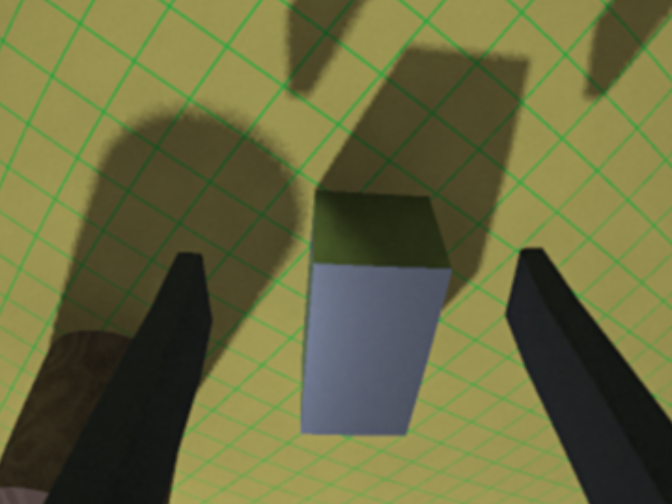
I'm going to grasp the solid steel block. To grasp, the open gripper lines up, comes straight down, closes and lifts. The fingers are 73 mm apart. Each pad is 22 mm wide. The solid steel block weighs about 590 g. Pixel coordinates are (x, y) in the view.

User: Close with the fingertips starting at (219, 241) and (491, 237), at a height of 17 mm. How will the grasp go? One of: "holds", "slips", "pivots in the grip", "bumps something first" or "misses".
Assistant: holds
